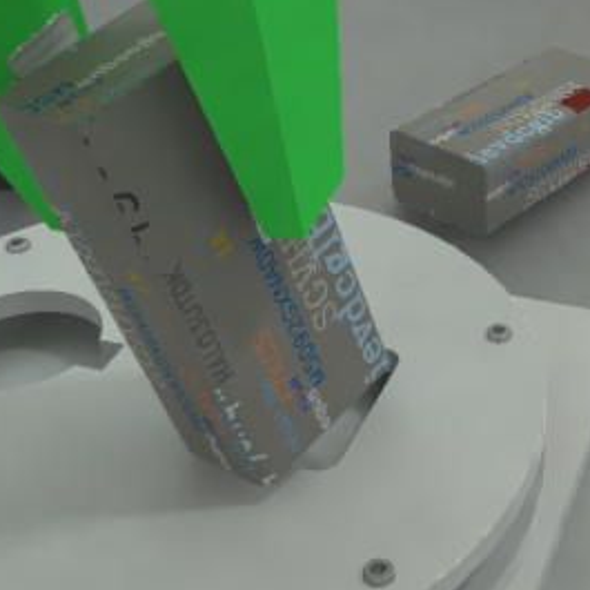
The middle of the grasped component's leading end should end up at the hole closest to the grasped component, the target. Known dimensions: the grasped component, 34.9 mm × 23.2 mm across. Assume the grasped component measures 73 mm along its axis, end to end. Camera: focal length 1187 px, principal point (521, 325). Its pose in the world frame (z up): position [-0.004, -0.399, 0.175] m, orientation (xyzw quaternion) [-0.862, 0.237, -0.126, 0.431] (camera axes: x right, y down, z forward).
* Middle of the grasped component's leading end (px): (290, 404)
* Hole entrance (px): (309, 397)
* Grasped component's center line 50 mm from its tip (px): (184, 180)
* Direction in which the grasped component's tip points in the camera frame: [0.21, 0.75, 0.63]
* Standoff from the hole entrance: 6 mm
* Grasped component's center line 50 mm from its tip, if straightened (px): (257, 163)
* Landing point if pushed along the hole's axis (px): (293, 428)

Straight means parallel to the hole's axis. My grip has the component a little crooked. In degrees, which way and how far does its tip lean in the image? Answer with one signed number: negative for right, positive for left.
-13°

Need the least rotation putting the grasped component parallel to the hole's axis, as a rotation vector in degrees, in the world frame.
[3, 13, 0]

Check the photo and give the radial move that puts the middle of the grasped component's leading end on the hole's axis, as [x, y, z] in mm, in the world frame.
[6.1, 7.0, 0.0]

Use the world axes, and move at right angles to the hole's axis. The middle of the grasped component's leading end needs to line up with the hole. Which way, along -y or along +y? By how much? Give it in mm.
+y, 7 mm

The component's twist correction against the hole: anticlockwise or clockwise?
The twist correction is anticlockwise.

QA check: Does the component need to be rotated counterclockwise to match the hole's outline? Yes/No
Yes

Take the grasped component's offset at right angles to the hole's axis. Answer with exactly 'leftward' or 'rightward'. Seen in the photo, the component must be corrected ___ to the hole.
rightward

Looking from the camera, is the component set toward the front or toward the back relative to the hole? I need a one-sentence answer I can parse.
It is set toward the front.

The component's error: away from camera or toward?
Toward the camera.

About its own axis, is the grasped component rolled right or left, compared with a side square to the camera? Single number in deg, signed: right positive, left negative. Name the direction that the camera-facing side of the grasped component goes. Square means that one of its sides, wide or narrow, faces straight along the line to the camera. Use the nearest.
29

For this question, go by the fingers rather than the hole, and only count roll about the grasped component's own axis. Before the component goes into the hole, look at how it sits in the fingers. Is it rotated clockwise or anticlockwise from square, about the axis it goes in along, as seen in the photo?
It's rotated clockwise from square.

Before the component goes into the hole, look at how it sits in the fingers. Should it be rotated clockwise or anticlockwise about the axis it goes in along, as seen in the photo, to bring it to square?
It should be rotated anticlockwise.

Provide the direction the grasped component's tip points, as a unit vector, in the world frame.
[0.22, -0.06, -0.97]

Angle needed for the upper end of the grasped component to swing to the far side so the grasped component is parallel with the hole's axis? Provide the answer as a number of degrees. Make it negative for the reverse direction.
1
